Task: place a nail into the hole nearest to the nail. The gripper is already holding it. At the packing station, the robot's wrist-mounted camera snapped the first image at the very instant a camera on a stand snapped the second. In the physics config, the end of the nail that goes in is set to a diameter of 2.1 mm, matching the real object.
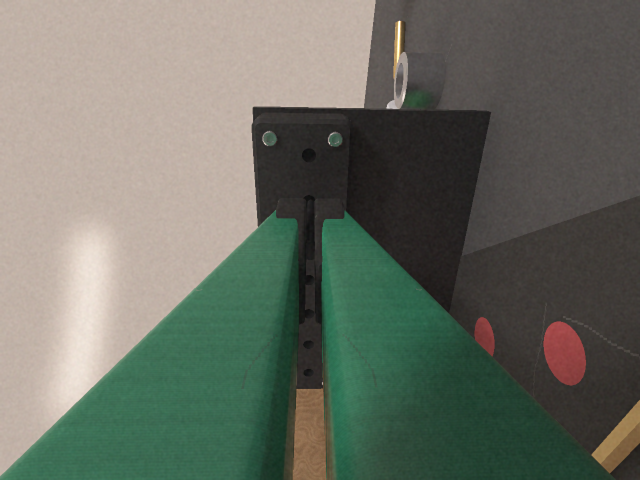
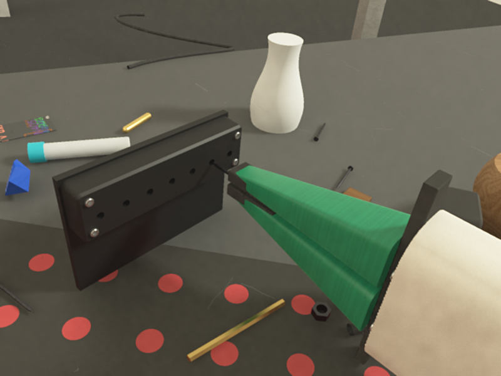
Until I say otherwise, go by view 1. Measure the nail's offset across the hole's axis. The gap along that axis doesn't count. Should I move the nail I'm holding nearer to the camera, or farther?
I should move it farther.
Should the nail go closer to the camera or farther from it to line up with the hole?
Farther
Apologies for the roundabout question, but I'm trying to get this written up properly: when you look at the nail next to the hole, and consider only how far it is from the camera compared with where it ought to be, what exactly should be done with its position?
Move it farther from the camera
